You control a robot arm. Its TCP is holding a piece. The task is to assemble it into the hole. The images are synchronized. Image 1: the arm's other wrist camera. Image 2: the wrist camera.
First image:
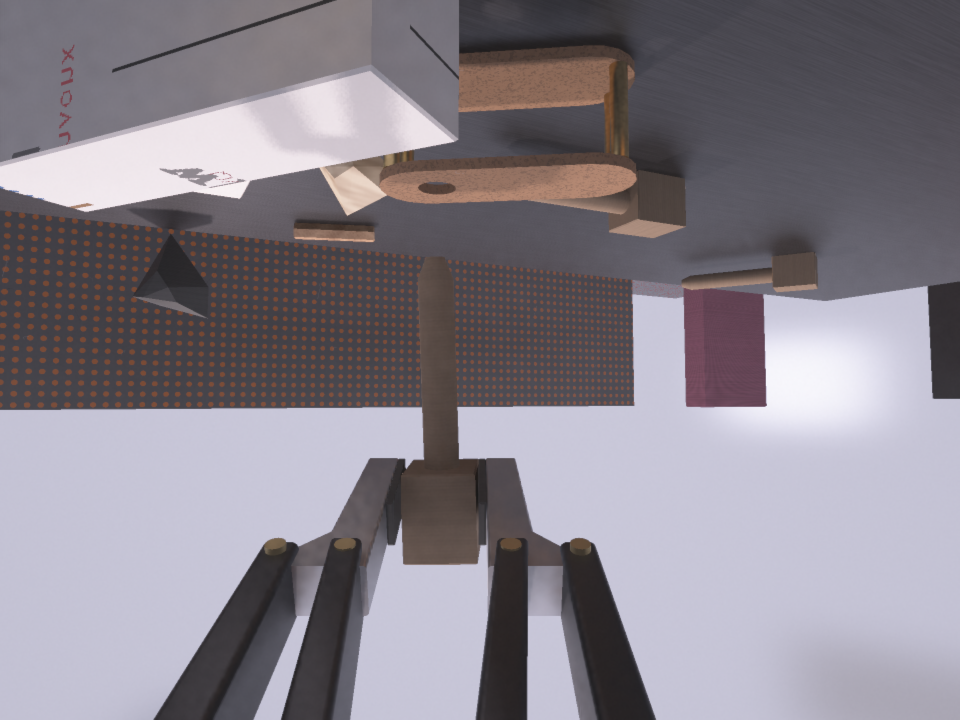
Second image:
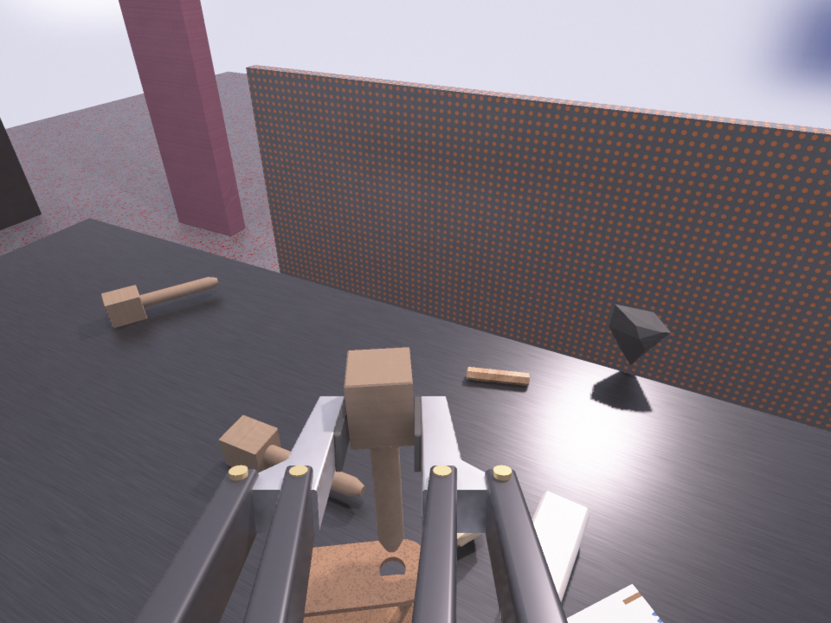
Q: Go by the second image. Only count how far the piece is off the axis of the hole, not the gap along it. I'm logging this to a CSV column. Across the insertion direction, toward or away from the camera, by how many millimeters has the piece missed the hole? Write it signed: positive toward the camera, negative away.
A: 3
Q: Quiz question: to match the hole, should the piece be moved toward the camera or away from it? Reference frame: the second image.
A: Away from it
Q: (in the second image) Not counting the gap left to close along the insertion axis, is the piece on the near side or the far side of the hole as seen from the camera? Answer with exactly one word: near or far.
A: near
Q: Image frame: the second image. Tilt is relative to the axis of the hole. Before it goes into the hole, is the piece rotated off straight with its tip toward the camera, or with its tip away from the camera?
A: It's rotated with its tip toward the camera.
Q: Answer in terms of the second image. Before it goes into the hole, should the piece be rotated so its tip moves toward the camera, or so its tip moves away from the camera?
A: It should be rotated so its tip moves away from the camera.
